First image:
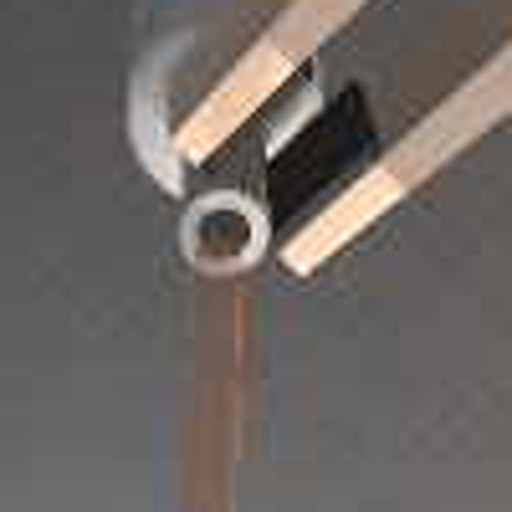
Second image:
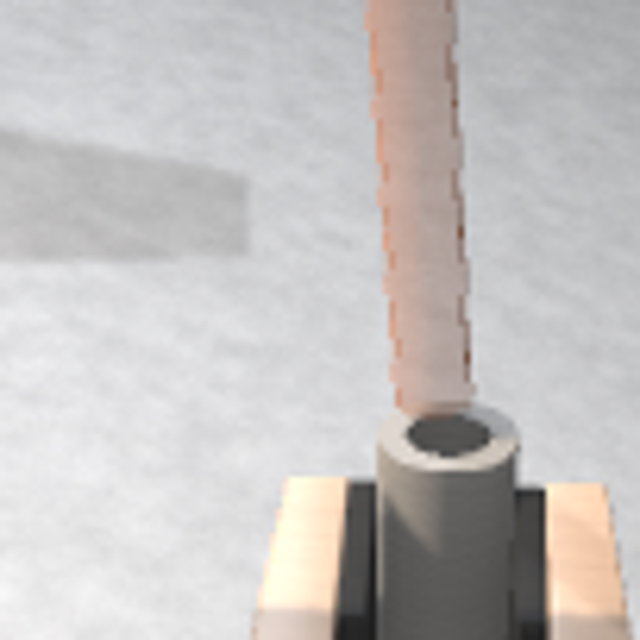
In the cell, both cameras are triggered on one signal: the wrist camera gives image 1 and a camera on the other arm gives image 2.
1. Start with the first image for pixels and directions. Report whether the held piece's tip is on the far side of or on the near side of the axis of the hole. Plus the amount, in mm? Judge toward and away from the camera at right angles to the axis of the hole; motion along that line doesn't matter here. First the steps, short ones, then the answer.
The first image: tip at (217, 258), hole at (223, 233)
The second image: tip at (434, 402), hole at (448, 435)
Let g be the gap along the axis, d the offset away from the first image's camera, and s the offset to the right in the first image
s ≈ -0.8 mm
In the first image it looks 3.2 mm out along the axis: 0.47 g + 0.88 d = 3.2
In the second image it looks 2.8 mm out along the axis: 0.87 g + 0.34 d - 0.37 s = 2.8
Solving: g = 1.8 mm, d = 2.7 mm
Answer: Far side, 2.7 mm

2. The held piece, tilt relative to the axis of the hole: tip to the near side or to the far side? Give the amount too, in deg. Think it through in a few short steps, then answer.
If it were straight, the held piece would be seen about 29° from end-on
It's seen about 36° from end-on
Its tail end leans 36 - 29 = 7° to the far side, so its tip points to the near side
Answer: Near side, 7°
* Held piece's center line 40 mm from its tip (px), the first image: (210, 459)
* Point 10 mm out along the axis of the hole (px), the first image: (224, 270)
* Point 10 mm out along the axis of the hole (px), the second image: (452, 331)
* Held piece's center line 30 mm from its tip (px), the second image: (412, 51)
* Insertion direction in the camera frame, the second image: [-0.01, 0.79, 0.61]
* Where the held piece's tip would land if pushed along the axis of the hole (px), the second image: (433, 420)
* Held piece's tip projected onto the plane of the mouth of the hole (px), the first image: (217, 251)

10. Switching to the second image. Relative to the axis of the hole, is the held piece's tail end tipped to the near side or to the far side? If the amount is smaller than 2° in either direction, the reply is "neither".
Far side

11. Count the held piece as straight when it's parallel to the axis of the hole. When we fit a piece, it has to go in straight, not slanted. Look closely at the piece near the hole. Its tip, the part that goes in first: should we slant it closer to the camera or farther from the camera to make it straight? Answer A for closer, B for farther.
B
